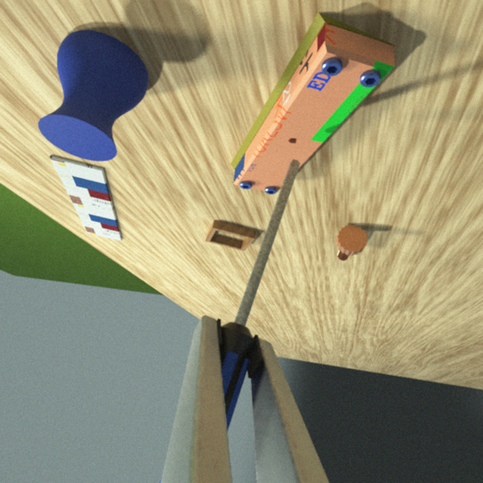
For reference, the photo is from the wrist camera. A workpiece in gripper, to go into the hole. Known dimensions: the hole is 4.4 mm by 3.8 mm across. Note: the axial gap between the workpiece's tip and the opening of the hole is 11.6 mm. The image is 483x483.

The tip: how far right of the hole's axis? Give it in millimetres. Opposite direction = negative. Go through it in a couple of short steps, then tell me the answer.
Tip at [295, 162], hole at [293, 140]
Gap along the axis ≈ 11.6 mm
Pushed straight in, it lands at [296, 138]
Its miss has a component of 3.1 px right
Scale that way ≈ 2.36 px/mm
Offset = 3.1 / 2.36 = 1.3 mm
Answer: 1.3
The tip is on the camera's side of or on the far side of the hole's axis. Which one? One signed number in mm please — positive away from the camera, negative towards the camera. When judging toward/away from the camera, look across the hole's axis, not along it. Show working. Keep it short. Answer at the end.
Tip at [295, 162], hole at [293, 140]
Gap along the axis ≈ 11.6 mm
Pushed straight in, it lands at [296, 138]
Its miss has a component of 2.6 px towards the camera
Scale that way ≈ 1.33 px/mm
Offset = 2.6 / 1.33 = 2.0 mm
Answer: -2.0
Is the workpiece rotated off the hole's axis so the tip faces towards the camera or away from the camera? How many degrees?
6 degrees away
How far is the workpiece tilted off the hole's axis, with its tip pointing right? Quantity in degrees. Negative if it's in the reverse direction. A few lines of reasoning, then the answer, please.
Tip at [295, 162]
50 mm back along its center line: [258, 269]
If it were straight, that would be at [291, 279]
The difference has a component of 32.7 px left
At about 2.7 px/mm, that's 32.7 / 2.7 = 12.1 mm
Its rear end leans asin(12.1 / 50) = 14° that way, so its tip points right
Answer: 14
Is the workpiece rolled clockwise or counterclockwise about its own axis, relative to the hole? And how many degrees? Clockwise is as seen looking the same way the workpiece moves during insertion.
Hard to tell from this view: somewhere between 11 degrees clockwise and 33 degrees counterclockwise. A closer look or another angle would help.
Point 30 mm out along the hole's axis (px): [290, 204]
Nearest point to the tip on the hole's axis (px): [292, 164]
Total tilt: 15 degrees
